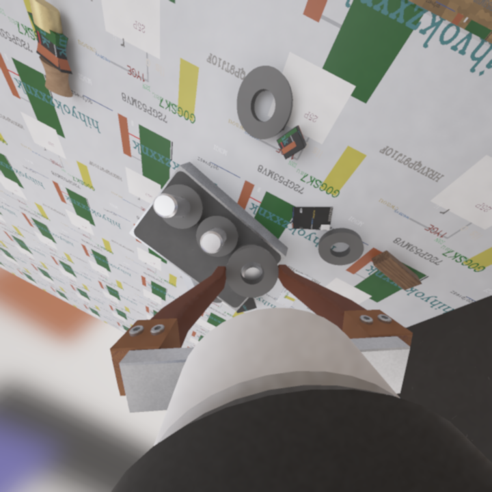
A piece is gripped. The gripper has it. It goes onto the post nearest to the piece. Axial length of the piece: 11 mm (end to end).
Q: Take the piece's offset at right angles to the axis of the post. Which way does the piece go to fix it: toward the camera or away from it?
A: Away from the camera, 7.2 mm.
